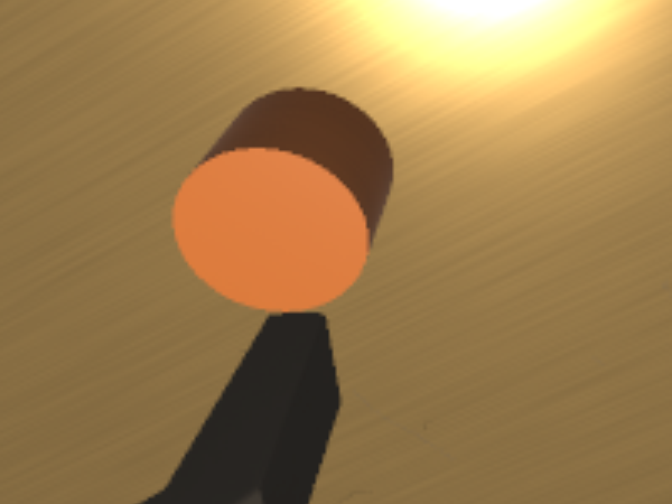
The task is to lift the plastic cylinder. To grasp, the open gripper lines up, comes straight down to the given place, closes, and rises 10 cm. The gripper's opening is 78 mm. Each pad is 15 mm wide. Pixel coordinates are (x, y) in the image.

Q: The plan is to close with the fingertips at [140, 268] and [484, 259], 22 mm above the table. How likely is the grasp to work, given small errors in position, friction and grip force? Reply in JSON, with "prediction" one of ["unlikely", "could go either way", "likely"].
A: {"prediction": "could go either way"}
